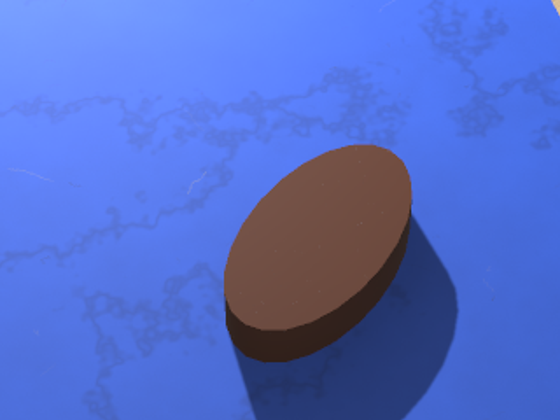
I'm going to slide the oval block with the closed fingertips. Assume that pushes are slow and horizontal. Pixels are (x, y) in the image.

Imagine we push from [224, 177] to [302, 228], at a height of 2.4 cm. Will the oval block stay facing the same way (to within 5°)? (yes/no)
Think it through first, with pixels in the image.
In the image, it goes mostly right.
The center of mass is at [319, 250]. Projected to the push's height, it's at [319, 238].
The push's line passes through the center of mass.
Pushing right, through the center of mass, slides it with almost no turn.
Answer: yes
